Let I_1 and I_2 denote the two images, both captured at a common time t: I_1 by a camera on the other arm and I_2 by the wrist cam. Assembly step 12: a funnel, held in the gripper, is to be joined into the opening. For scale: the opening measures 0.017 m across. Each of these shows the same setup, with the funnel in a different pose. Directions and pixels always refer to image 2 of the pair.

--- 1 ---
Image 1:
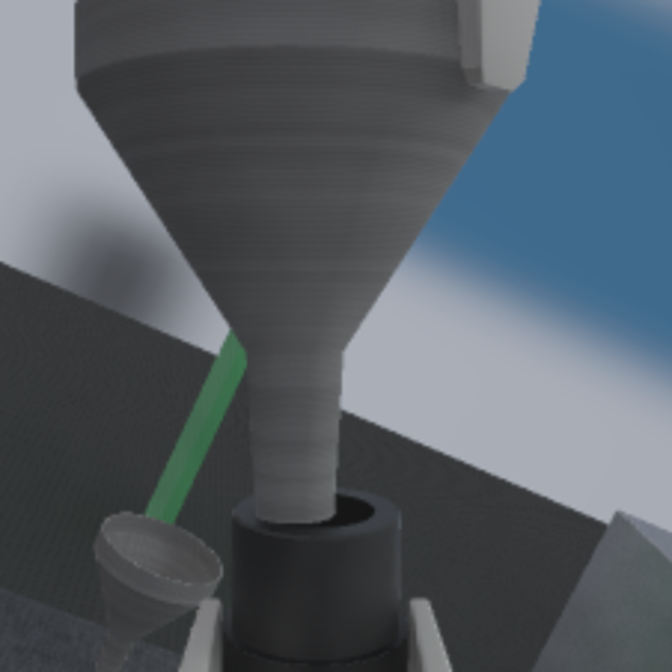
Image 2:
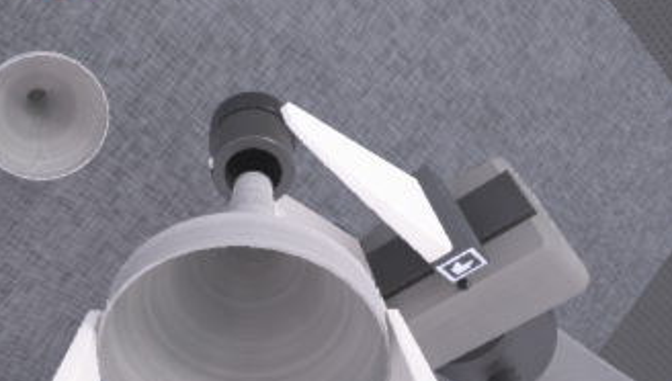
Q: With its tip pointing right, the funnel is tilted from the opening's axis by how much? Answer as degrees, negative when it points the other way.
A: 3

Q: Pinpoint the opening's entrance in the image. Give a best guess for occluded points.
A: (253, 173)

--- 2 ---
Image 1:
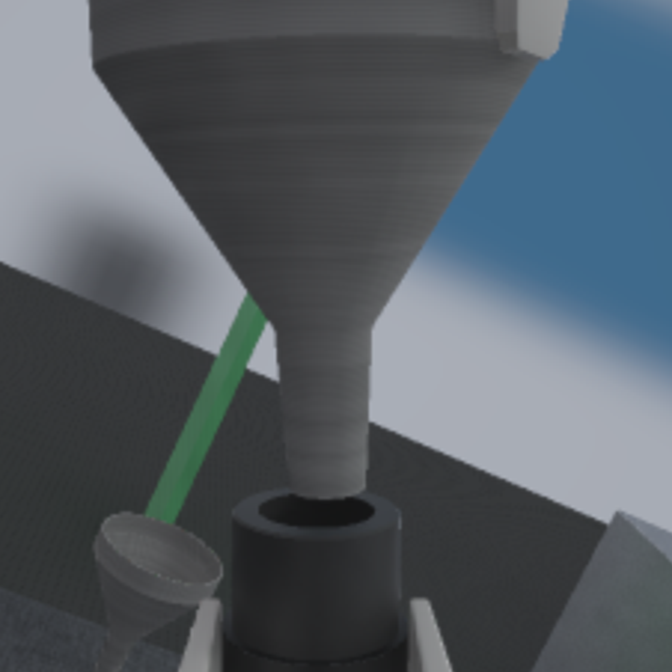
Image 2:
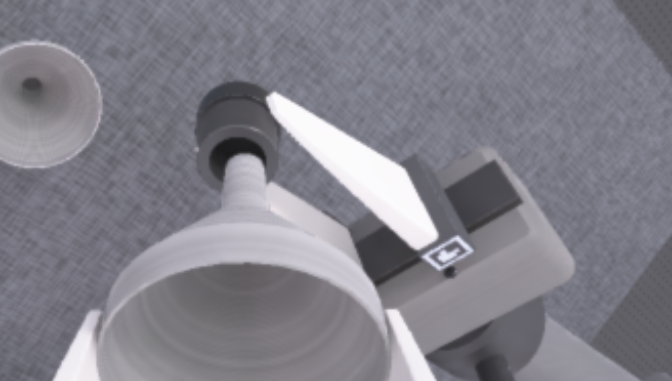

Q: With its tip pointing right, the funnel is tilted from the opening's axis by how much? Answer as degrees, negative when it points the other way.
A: 0

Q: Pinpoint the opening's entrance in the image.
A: (237, 161)

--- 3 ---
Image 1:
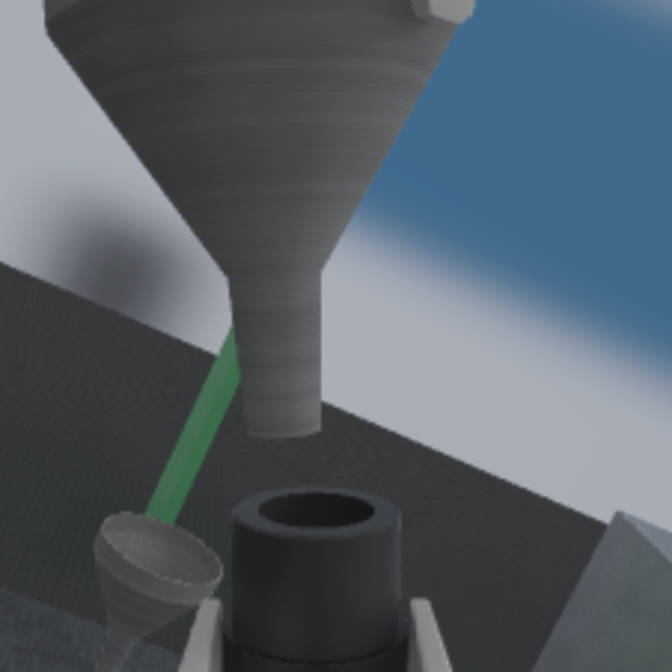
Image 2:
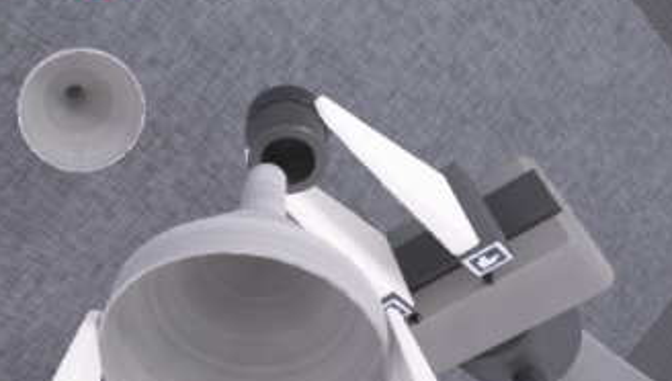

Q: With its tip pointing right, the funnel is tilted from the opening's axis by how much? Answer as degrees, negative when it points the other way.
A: 4

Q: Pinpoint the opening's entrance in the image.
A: (288, 161)

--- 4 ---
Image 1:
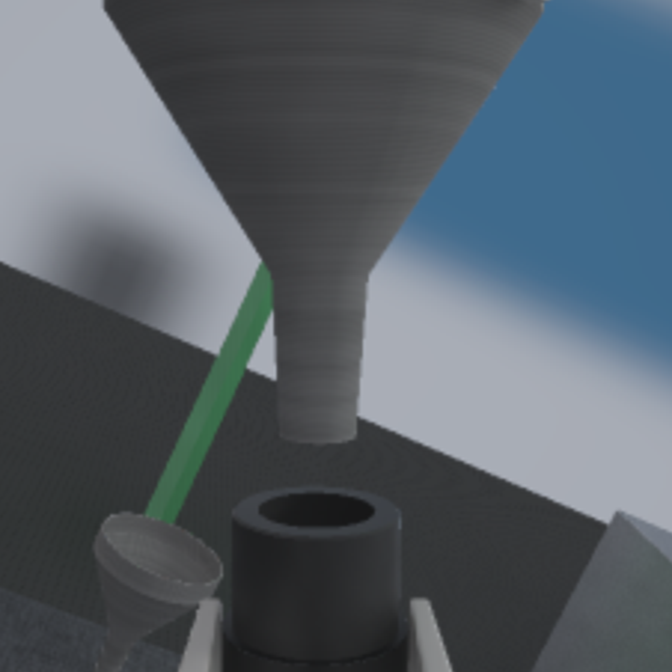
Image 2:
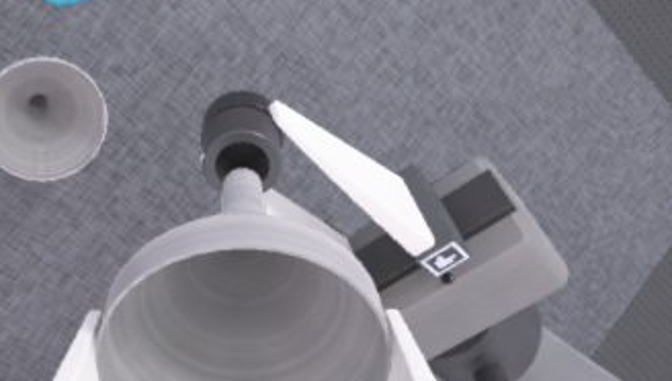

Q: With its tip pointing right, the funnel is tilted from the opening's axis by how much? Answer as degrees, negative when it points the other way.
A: 0

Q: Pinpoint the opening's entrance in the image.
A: (242, 166)

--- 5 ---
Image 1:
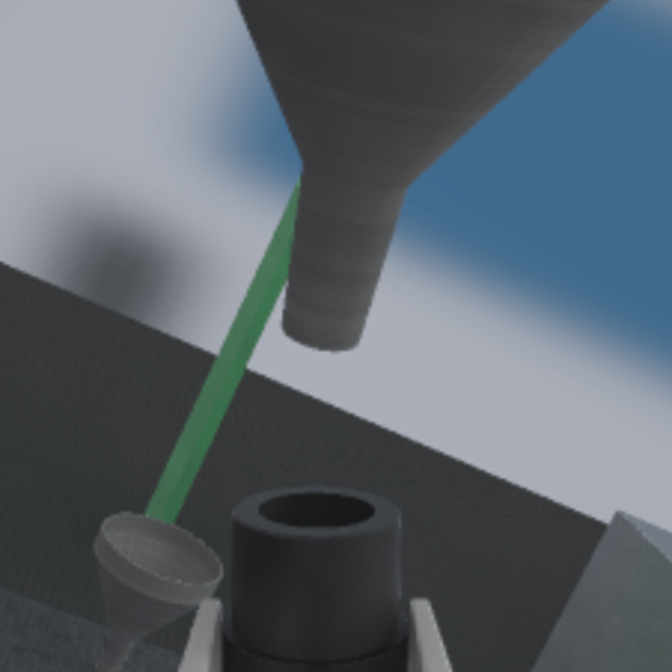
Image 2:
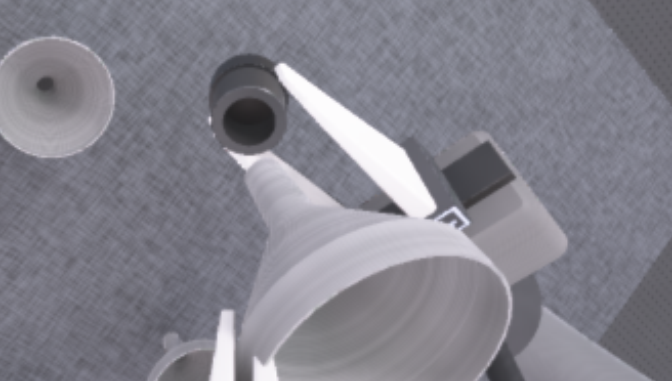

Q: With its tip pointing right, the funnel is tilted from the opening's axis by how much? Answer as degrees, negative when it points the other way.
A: -19

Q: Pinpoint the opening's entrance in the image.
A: (249, 122)
